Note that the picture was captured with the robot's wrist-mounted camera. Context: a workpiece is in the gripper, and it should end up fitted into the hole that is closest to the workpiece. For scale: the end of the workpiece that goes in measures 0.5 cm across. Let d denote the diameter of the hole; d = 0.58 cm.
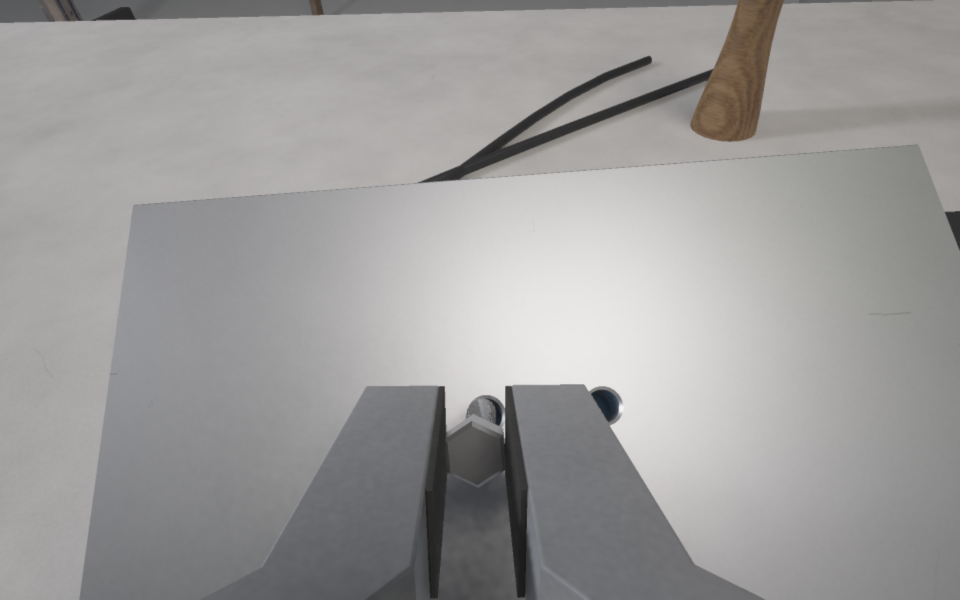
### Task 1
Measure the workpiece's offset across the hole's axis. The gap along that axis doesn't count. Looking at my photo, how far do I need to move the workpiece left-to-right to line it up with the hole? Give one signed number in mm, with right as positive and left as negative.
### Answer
+1 mm

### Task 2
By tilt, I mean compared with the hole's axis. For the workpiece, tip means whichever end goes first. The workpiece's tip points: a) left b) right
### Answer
b

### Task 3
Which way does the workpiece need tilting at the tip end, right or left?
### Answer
Left

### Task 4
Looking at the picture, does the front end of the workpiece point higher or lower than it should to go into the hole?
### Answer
higher

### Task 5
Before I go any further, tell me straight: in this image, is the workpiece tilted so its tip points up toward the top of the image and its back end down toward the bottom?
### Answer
Yes
